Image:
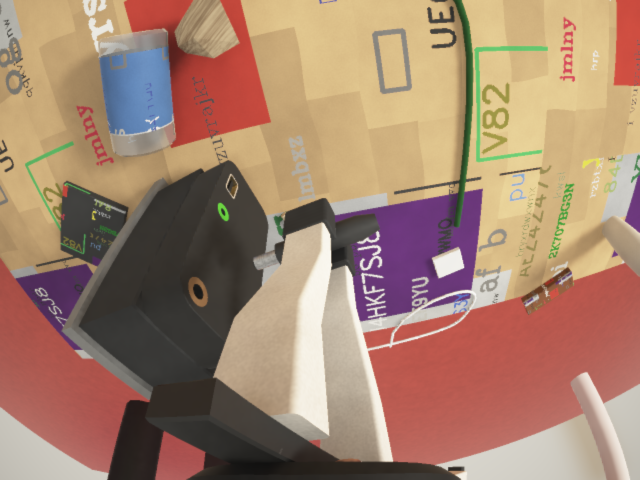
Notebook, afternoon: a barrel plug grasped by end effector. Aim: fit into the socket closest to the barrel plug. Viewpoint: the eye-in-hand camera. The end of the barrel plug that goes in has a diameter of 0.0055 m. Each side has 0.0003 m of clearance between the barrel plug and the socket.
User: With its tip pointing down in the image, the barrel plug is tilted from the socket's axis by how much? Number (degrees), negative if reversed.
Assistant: -2
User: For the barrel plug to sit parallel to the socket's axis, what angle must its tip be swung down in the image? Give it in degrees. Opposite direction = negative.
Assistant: 2
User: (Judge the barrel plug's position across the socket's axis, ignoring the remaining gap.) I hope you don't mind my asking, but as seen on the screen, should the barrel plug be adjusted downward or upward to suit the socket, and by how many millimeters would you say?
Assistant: Downward, 2 mm
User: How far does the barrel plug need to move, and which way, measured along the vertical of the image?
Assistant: 2 mm toward the bottom
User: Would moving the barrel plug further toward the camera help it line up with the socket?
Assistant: Yes
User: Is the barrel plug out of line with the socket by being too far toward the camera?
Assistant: No
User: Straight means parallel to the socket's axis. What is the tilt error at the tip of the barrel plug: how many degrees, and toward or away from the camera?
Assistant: 2° toward the camera
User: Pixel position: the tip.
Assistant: (254, 264)
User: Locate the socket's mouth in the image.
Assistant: (198, 291)
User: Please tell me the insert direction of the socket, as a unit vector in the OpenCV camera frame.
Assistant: [-0.91, 0.36, 0.19]
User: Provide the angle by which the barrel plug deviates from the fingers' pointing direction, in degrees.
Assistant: 94
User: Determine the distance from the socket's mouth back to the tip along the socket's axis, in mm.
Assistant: 18
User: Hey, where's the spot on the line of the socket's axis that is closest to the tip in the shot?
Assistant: (238, 276)
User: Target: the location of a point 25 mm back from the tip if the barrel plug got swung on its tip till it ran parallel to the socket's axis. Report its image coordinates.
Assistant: (312, 241)
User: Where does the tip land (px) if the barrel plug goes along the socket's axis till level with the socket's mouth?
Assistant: (217, 278)
